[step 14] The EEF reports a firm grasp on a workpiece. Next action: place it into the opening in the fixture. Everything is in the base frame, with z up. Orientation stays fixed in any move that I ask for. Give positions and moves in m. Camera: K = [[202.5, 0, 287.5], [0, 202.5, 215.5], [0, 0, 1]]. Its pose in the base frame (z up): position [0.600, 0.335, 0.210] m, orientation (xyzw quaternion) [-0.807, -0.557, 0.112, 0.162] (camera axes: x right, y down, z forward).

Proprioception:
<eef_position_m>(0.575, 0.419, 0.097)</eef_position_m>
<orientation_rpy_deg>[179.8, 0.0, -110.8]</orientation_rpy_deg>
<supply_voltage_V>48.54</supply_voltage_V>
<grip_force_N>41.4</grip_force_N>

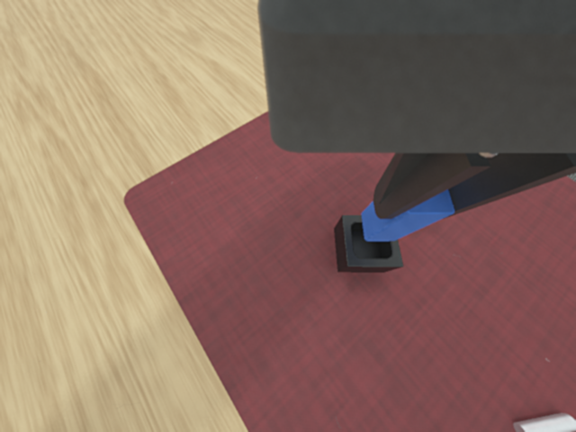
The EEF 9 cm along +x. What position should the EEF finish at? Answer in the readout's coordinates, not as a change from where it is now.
(0.665, 0.419, 0.097)

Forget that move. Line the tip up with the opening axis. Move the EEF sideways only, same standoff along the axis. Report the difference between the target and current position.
(0.006, -0.003, 0.000)
